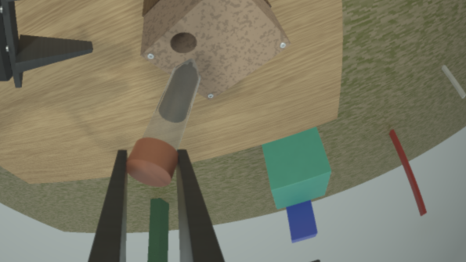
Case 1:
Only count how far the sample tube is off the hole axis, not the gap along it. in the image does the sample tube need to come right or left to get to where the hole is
left

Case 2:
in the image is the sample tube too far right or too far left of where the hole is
too far right

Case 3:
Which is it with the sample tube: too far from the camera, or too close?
Too far from the camera, 4.6 mm.

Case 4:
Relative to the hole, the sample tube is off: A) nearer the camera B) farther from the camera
B

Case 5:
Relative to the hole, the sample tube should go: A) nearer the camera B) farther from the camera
A

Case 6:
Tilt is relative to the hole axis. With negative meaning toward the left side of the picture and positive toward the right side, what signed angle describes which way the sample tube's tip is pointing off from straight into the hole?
+15.8°

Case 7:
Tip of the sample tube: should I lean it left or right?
Left.

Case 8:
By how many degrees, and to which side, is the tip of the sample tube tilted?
15.8° to the right

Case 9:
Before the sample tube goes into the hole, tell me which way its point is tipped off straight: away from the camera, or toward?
Away
